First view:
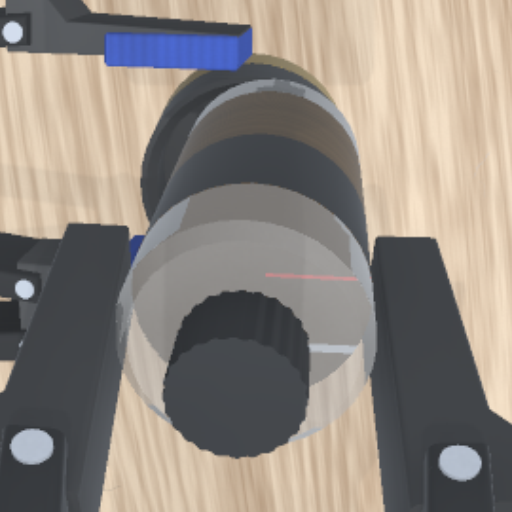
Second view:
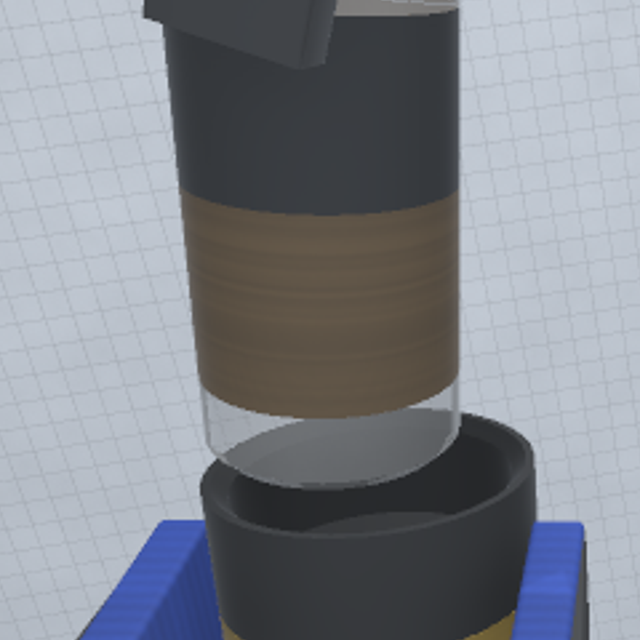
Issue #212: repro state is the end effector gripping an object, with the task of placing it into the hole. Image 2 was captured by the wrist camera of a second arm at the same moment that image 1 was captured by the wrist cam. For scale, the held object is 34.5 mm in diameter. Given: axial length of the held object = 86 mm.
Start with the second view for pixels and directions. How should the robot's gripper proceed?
Swing the object's rear end 3.1 degrees left and 4.9 degrees farther from the camera, pivoting on its leading end. Shift the object 4.5 mm right and 6.0 mm closer to the camera. Then push it straight in.
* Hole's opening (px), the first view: (250, 185)
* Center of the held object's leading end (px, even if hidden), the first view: (272, 160)
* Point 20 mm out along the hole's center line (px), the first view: (249, 215)
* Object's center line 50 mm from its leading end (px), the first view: (255, 268)
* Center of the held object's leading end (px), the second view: (336, 437)
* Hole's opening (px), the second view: (372, 464)
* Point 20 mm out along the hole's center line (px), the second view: (358, 326)
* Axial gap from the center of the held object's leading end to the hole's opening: 2.2 mm
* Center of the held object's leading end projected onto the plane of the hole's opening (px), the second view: (337, 452)
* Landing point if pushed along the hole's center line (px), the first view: (272, 157)
